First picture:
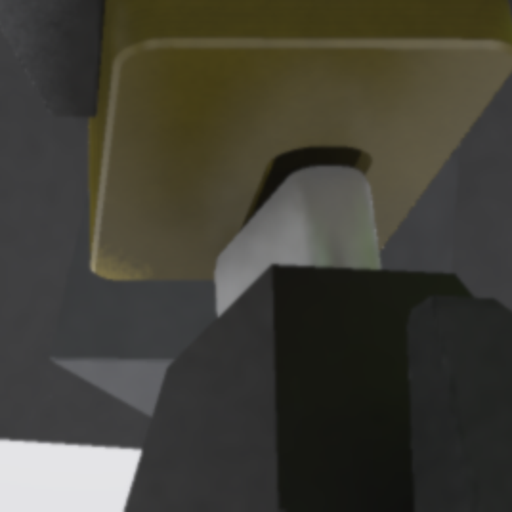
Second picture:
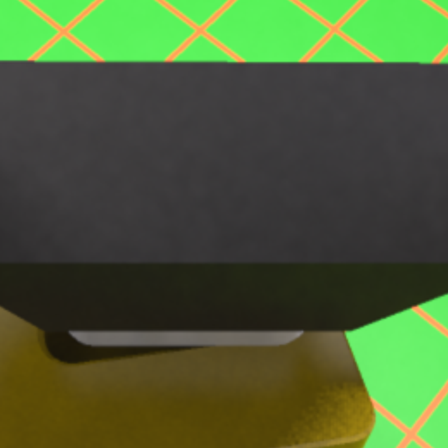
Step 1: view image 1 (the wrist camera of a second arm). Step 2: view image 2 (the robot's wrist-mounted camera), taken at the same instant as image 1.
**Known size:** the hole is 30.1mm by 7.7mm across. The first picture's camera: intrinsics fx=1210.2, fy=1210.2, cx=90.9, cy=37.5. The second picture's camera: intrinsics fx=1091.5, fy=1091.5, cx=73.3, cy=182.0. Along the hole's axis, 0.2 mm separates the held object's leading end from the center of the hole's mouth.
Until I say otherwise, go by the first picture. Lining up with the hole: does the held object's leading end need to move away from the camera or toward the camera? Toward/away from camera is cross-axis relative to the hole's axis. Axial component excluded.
toward
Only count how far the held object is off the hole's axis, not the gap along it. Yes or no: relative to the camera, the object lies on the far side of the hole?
Yes
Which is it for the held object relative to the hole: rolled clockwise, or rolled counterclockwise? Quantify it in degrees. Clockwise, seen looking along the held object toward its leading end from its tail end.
clockwise, 9 degrees
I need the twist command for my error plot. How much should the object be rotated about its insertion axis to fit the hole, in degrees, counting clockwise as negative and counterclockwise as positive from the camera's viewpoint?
9°
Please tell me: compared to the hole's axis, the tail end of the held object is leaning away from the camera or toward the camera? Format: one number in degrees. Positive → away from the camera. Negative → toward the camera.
0
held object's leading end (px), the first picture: (284,221)
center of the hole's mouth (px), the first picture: (295,212)
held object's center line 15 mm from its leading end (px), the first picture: (299,374)
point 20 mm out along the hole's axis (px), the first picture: (316,422)
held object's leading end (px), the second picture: (183,320)
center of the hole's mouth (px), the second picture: (165,319)
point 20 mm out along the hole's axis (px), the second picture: (180,219)
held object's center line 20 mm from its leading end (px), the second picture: (201,221)
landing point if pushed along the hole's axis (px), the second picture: (183,321)
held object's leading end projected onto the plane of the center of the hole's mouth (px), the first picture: (284,220)
